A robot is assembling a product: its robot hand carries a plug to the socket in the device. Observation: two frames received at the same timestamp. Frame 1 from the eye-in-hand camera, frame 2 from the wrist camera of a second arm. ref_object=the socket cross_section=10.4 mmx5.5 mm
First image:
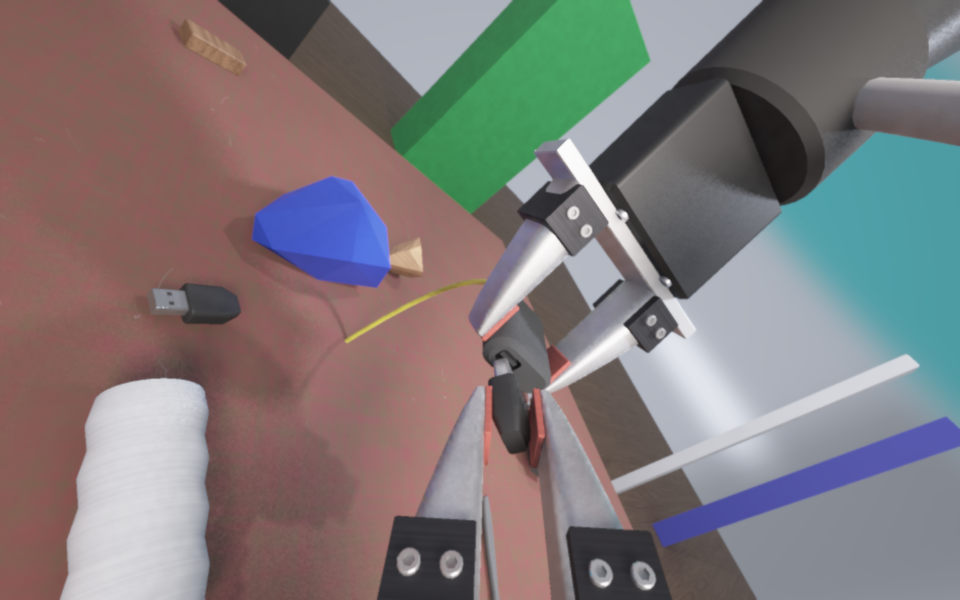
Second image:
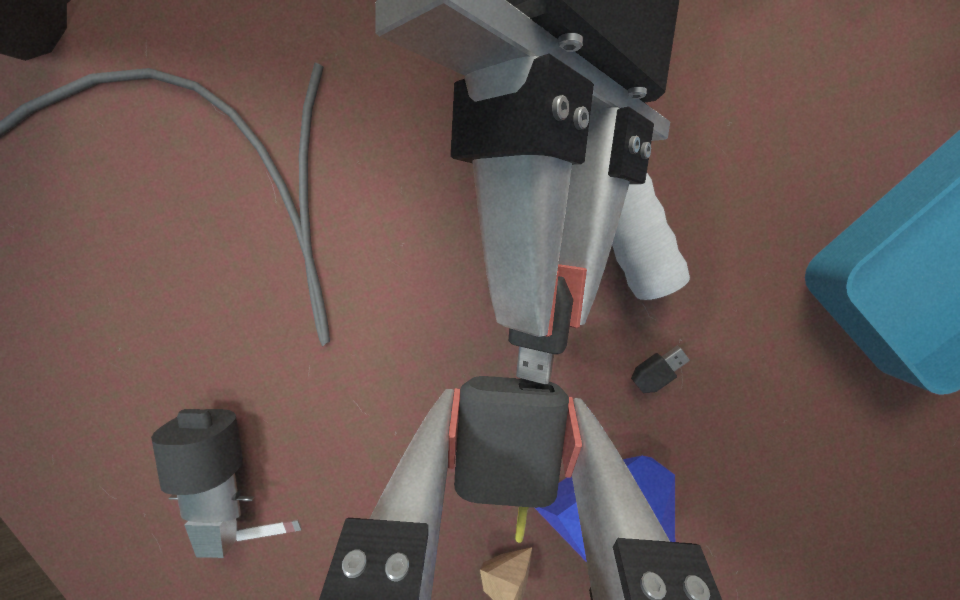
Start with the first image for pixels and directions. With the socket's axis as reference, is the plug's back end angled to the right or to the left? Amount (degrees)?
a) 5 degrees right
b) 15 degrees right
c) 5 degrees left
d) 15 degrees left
a

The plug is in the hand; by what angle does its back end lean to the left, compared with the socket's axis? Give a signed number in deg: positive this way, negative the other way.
-5

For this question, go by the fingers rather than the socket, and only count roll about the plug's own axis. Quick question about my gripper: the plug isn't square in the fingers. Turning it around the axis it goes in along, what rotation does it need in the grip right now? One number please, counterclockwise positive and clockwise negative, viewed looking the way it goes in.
-22°

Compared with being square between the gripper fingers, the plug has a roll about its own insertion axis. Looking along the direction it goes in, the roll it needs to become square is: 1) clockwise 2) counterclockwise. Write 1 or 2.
1

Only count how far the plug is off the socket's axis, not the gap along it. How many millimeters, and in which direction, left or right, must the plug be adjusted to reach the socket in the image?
2 mm, right

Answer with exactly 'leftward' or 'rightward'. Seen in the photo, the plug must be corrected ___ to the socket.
rightward

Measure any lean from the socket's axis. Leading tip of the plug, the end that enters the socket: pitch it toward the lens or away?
Toward the lens

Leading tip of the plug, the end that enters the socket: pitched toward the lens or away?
Away

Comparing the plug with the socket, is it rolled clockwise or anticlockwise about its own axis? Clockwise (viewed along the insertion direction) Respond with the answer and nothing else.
Clockwise

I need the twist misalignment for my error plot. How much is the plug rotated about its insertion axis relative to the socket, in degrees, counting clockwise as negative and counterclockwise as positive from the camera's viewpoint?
-21°

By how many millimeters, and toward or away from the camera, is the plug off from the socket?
2 mm away from the camera.

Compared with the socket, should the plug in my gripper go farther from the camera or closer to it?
It should go closer to the camera.
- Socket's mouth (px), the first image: (508, 360)
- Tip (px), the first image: (503, 369)
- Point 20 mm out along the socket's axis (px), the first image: (510, 405)
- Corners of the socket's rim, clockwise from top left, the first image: (493, 355), (505, 348), (523, 365), (510, 372)
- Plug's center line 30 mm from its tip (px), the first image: (513, 438)
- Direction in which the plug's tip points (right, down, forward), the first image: [-0.05, -0.51, 0.86]
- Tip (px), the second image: (533, 377)
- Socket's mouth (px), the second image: (536, 387)
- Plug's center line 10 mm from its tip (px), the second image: (536, 347)
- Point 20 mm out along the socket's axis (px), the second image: (543, 322)
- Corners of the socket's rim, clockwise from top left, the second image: (518, 382), (552, 384), (555, 392), (519, 390)
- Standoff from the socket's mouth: 2 mm
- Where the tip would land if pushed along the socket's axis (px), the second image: (532, 383)
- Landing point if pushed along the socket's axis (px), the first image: (503, 365)

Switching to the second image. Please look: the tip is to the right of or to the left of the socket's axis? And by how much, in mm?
Left, 1 mm

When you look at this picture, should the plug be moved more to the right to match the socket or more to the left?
right
